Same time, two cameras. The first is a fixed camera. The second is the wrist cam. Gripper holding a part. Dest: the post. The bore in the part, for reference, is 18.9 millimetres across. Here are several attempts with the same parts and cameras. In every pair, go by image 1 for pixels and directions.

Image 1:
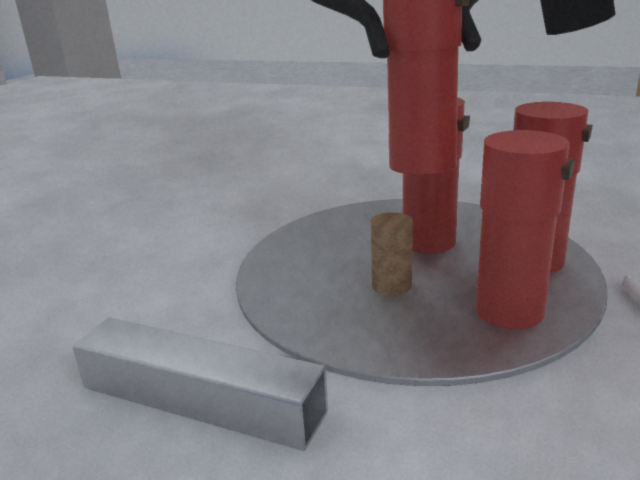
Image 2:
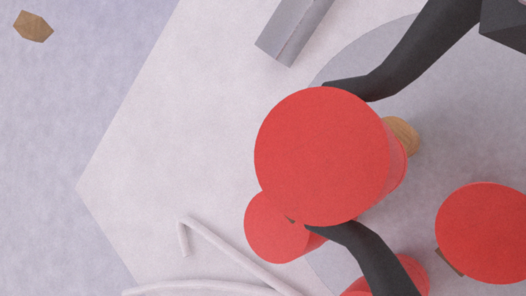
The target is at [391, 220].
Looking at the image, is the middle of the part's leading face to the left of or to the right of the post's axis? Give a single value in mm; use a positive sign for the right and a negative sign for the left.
12.7
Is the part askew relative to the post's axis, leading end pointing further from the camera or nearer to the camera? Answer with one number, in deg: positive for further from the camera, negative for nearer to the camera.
-4
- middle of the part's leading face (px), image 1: [422, 166]

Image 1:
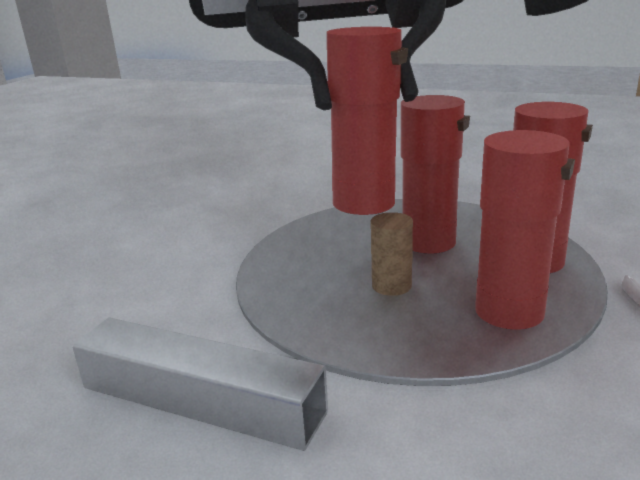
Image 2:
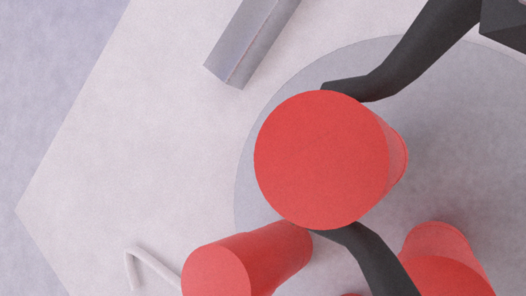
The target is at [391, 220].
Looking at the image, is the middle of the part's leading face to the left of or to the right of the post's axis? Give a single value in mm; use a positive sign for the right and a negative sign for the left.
-12.0
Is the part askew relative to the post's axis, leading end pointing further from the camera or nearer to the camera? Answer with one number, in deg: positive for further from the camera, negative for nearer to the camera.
0
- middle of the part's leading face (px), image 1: [363, 202]

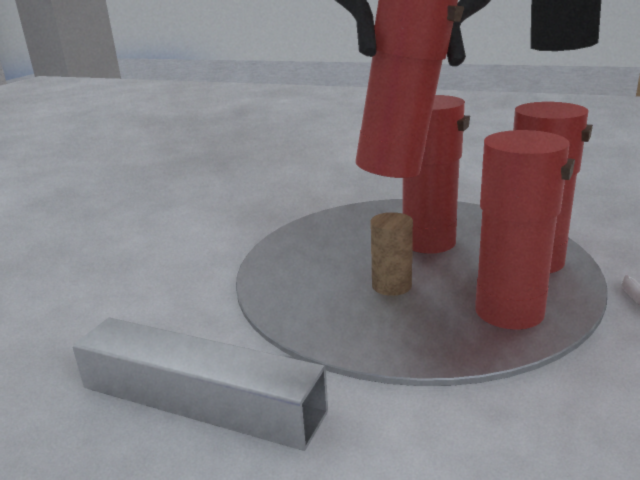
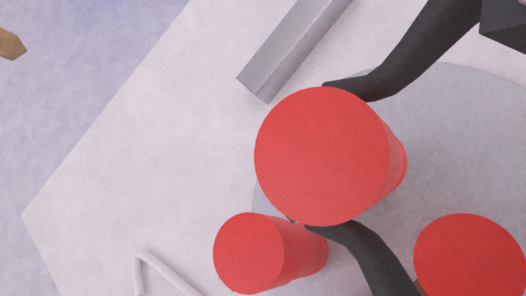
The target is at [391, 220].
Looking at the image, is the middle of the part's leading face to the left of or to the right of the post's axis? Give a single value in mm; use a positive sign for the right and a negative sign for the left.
-1.6
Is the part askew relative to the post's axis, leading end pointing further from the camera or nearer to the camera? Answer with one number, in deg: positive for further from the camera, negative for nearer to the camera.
-2
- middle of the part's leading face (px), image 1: [387, 167]

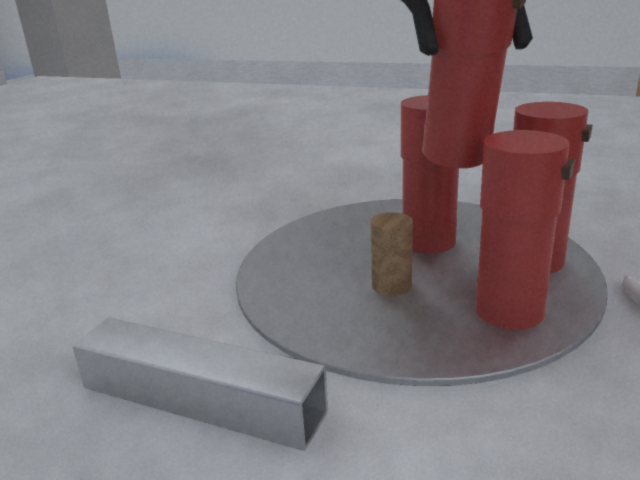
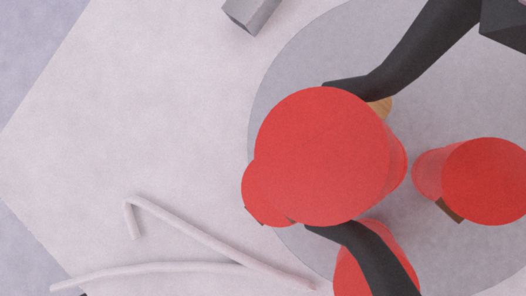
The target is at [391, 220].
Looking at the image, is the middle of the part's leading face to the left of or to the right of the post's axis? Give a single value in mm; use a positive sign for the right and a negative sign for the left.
26.0
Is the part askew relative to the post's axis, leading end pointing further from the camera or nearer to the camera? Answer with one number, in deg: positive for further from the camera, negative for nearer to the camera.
10
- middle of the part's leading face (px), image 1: [455, 152]

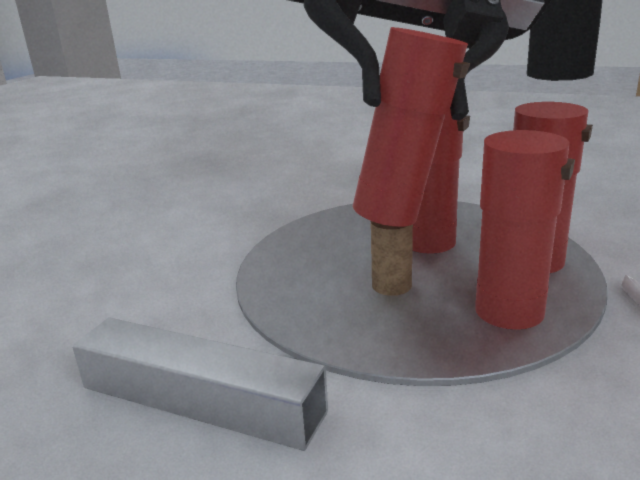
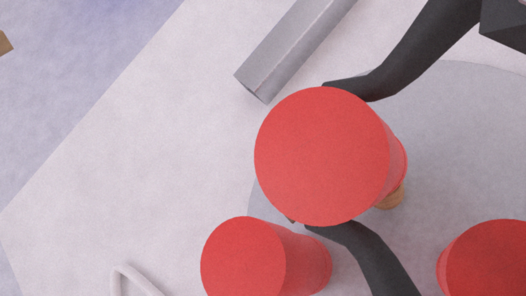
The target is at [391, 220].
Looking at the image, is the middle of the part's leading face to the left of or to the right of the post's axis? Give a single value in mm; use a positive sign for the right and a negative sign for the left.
-3.0
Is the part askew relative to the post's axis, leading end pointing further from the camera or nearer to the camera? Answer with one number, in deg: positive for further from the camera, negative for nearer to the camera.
-3
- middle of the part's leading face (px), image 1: [384, 212]

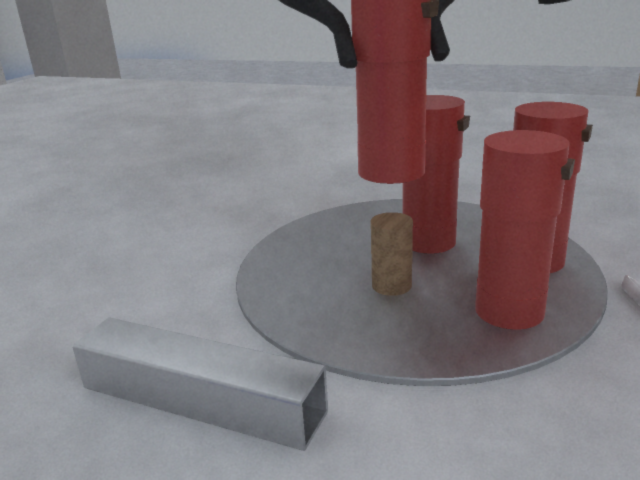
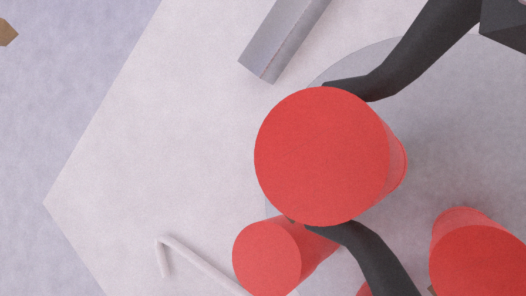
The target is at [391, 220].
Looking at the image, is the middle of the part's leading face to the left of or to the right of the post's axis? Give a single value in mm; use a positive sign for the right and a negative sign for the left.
0.0
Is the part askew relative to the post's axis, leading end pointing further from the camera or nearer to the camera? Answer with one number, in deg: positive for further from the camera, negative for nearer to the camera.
0
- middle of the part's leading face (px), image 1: [391, 172]
